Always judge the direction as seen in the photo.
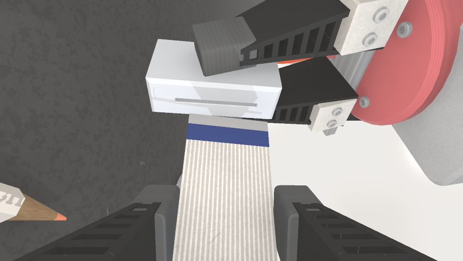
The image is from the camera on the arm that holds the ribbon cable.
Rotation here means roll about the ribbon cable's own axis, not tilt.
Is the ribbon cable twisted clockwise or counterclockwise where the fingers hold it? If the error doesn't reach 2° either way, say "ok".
clockwise

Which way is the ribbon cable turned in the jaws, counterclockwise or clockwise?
clockwise

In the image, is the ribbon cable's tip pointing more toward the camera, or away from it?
away
